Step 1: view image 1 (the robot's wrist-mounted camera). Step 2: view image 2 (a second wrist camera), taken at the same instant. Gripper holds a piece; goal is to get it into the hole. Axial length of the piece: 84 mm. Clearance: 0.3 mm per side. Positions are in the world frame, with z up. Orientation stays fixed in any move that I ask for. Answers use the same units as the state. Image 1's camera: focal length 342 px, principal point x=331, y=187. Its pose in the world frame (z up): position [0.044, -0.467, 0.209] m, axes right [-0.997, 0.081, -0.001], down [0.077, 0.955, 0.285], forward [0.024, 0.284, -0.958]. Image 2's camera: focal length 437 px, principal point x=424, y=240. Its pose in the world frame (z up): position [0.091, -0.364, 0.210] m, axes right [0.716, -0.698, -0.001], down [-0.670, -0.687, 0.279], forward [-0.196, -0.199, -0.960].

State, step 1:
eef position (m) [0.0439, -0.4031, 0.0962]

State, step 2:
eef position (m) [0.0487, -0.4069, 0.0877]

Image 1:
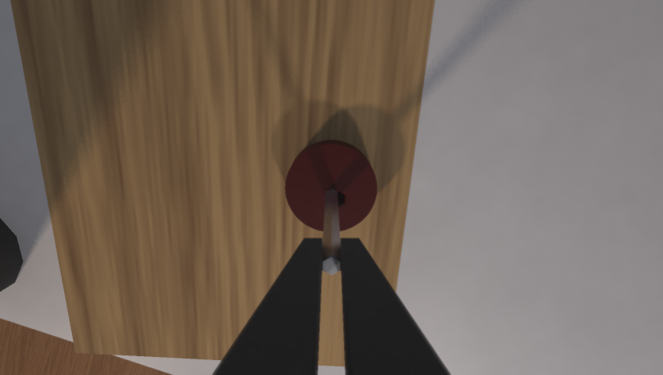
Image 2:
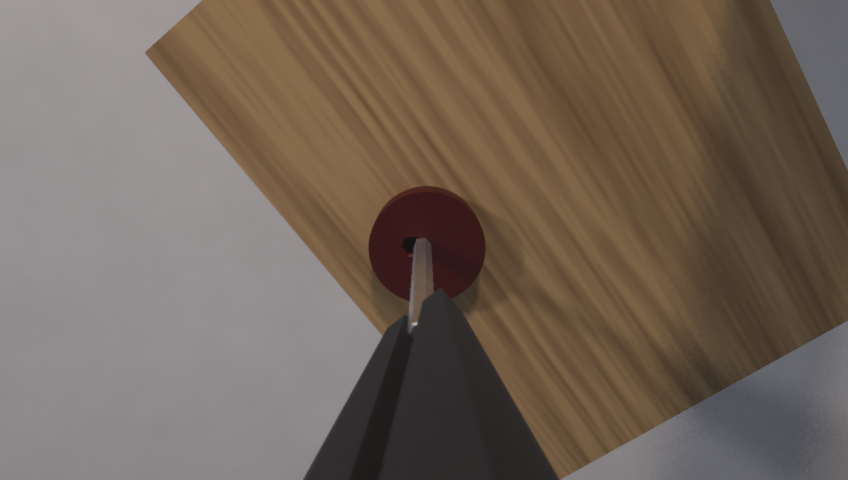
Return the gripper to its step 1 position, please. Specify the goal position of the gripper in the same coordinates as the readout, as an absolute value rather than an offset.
[0.0439, -0.4031, 0.0962]

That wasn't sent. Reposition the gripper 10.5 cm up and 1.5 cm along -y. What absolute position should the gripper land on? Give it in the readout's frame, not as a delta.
[0.0487, -0.4219, 0.1927]

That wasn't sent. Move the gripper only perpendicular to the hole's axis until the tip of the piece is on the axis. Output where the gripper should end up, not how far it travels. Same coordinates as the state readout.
[0.0447, -0.4039, 0.0877]
